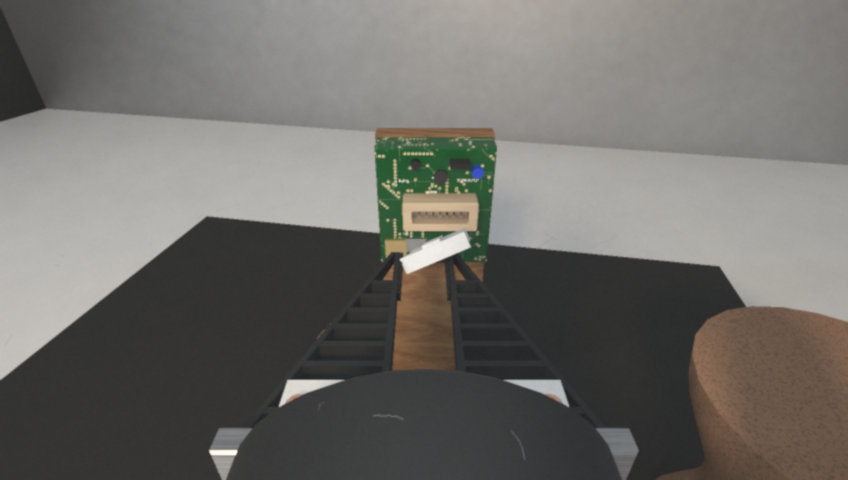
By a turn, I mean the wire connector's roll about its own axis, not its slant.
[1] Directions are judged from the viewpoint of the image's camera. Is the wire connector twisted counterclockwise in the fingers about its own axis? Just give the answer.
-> Yes
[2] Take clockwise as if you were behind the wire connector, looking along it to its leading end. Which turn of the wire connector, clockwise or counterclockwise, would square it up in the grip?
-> Clockwise
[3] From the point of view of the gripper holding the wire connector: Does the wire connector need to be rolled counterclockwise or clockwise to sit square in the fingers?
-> Clockwise
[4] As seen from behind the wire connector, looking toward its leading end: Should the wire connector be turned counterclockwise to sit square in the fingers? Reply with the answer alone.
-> No
